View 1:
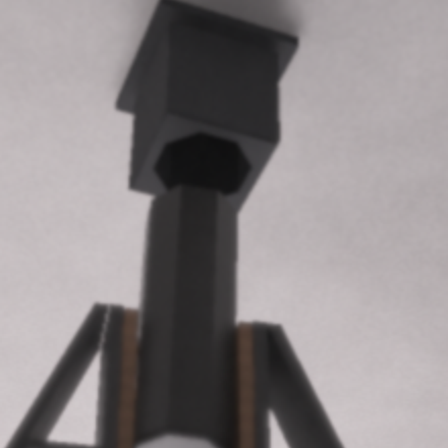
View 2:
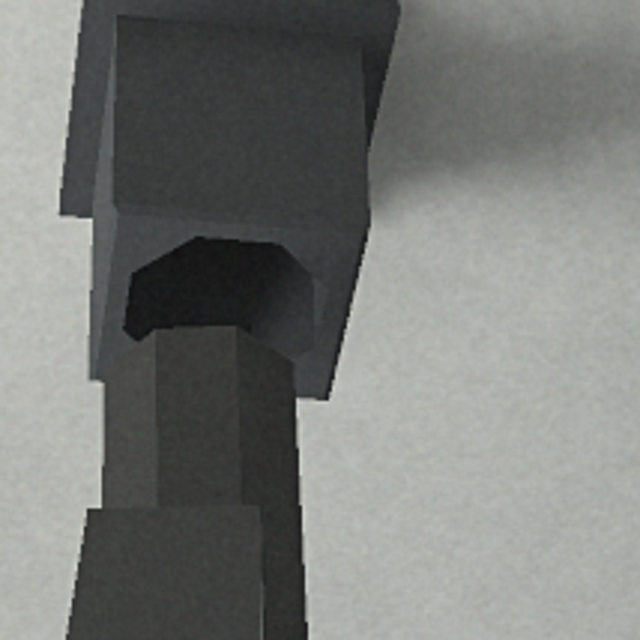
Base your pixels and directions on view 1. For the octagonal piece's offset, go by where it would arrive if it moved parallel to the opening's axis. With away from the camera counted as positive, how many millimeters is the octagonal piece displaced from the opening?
1 mm

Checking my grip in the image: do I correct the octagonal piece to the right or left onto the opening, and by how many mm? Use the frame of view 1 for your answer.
Right, 1 mm

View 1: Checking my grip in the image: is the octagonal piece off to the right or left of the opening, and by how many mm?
Left, 1 mm

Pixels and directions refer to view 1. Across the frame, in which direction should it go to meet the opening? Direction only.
right
